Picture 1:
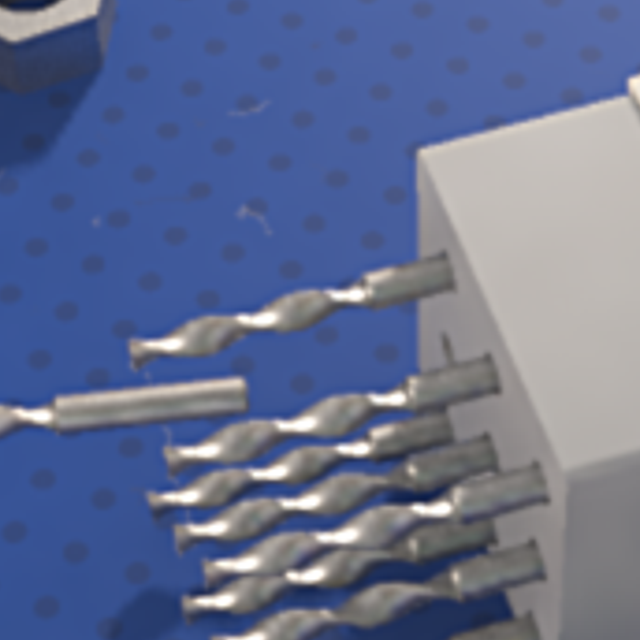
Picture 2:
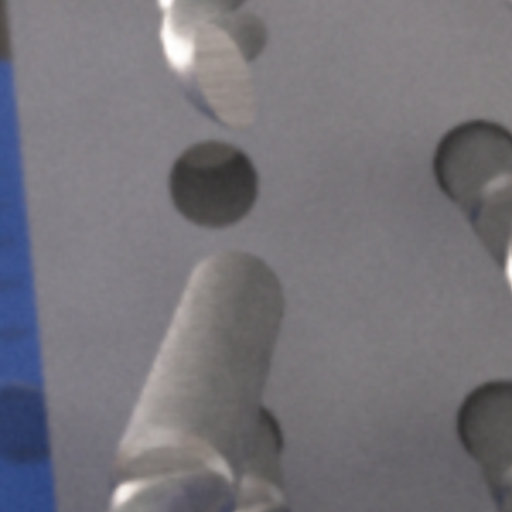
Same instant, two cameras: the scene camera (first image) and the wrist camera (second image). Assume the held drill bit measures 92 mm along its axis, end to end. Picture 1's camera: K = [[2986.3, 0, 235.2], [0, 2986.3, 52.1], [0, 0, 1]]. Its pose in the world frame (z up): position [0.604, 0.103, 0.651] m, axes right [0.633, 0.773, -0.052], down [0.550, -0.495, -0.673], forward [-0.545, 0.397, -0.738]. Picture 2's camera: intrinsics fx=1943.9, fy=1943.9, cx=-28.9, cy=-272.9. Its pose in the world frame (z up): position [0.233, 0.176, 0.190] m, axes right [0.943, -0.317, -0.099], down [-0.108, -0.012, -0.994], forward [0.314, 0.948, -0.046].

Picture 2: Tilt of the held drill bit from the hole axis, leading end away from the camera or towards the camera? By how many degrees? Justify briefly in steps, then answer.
Leading end at [236, 296]
30 mm back along its center line: [192, 429]
If it were straight, that would be at [263, 449]
The difference has a component of 26.7 px towards the camera
At about 14.57 px/mm, that's 26.7 / 14.57 = 1.8 mm
Its back end leans asin(1.8 / 30) = 3° that way, so its leading end points away from the camera
Answer: away, 3°

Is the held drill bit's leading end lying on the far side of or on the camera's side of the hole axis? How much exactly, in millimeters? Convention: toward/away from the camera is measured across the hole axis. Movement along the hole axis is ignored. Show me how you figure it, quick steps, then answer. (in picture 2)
Picture 2: leading end at [236, 296], hole at [213, 184]
Picture 1: leading end at [246, 395], hole at [448, 351]
Let g be the gap along the axis, d the offset away from picture 2's camera, and s the offset to the right in picture 2
s ≈ 0.4 mm
In picture 2 it looks 9.1 mm out along the axis: 0.28 g + 0.96 d = 9.1
In picture 1 it looks 43.8 mm out along the axis: 0.98 g + 0.15 d - 0.12 s = 43.8
Solving: g = 45.3 mm, d = -3.7 mm
Answer: camera's side, 3.7 mm

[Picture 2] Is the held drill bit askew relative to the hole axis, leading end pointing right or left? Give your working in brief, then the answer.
Leading end at [236, 296]
30 mm back along its center line: [192, 429]
If it were straight, that would be at [263, 449]
The difference has a component of 66.7 px left
At about 14.85 px/mm, that's 66.7 / 14.85 = 4.5 mm
Its back end leans asin(4.5 / 30) = 9° that way, so its leading end points right
Answer: right
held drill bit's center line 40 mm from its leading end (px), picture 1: [59, 415]
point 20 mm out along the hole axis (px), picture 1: [360, 375]
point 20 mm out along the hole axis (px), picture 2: [223, 244]
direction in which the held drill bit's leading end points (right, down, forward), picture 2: [0.23, -0.02, 0.97]
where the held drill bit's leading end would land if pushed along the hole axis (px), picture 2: [210, 148]
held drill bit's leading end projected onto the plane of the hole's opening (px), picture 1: [448, 340]

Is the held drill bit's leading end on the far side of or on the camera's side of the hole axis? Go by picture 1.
camera's side

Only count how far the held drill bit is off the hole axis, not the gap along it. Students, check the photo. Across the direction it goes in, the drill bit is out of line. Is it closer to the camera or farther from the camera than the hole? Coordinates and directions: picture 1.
Closer
